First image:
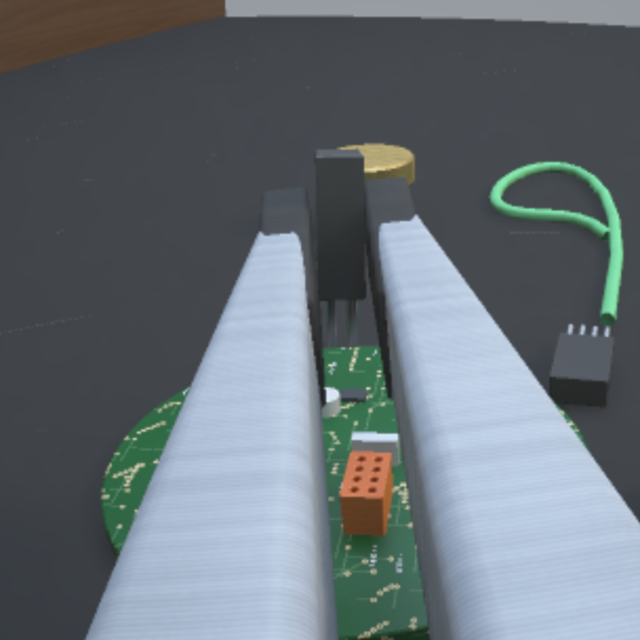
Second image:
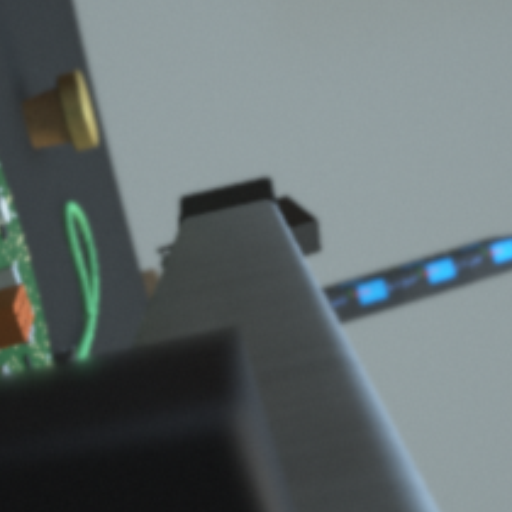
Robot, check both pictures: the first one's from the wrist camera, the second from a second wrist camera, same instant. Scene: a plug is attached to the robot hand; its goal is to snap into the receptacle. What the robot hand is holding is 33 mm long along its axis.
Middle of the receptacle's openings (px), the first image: x=366, y=473
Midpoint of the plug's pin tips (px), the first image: x=341, y=337
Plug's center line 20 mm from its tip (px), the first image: x=339, y=227
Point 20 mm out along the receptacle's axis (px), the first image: x=361, y=388
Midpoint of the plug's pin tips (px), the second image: x=166, y=268
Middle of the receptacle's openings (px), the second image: x=24, y=311
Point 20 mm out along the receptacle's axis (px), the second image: x=110, y=287
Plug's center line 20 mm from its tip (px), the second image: x=251, y=239
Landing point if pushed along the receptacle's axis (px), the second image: x=18, y=309
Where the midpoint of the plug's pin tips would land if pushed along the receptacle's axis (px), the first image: x=352, y=485

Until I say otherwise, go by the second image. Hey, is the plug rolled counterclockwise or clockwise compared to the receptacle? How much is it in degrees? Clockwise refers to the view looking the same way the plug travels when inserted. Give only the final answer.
11 degrees counterclockwise

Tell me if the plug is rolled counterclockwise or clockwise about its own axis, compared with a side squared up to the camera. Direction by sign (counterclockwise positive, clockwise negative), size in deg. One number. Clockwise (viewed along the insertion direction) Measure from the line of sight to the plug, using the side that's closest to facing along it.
31

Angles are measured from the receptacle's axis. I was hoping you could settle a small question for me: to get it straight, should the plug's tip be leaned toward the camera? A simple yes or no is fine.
No

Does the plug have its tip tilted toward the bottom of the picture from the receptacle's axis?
Yes

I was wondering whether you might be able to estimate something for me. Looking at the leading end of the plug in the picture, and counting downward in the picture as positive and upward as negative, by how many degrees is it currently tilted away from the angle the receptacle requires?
+3°

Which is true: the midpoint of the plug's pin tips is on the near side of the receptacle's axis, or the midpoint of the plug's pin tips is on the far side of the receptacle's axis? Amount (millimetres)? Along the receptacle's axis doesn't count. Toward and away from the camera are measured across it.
4.7 mm to the near side

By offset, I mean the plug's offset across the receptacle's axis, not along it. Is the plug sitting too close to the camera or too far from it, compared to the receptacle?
Too close
